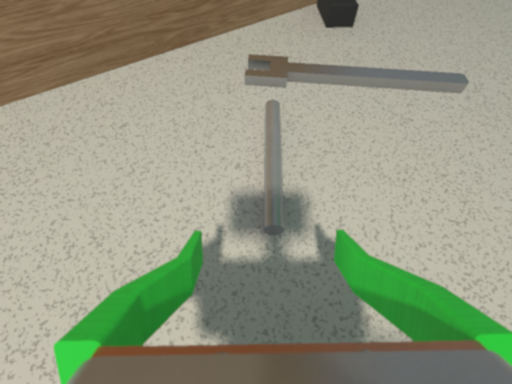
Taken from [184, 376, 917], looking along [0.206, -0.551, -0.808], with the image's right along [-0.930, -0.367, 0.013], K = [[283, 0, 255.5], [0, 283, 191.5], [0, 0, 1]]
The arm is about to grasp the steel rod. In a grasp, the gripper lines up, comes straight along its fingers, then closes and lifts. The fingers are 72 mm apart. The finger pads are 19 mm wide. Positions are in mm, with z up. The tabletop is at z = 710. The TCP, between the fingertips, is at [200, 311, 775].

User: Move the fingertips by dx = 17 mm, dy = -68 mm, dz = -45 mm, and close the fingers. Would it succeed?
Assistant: No

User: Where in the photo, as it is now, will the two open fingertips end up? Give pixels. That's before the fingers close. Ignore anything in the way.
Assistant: [230, 192] and [318, 191]

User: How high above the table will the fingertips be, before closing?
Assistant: 21 mm

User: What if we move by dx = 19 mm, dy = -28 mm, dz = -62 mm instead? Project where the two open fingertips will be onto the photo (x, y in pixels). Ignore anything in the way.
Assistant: [209, 242] and [300, 241]

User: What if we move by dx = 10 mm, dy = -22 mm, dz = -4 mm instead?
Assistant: [205, 213] and [324, 212]

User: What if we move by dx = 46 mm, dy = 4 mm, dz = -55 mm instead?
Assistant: [153, 263] and [252, 261]

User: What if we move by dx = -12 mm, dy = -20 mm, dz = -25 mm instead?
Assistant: [239, 244] and [350, 243]

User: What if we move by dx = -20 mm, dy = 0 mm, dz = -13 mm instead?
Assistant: [236, 269] and [363, 267]

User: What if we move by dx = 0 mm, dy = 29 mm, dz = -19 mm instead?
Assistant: [181, 309] and [315, 307]

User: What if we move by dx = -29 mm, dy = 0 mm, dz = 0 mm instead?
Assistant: [251, 266] and [389, 264]

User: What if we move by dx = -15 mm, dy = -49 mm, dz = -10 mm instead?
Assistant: [259, 197] and [369, 196]
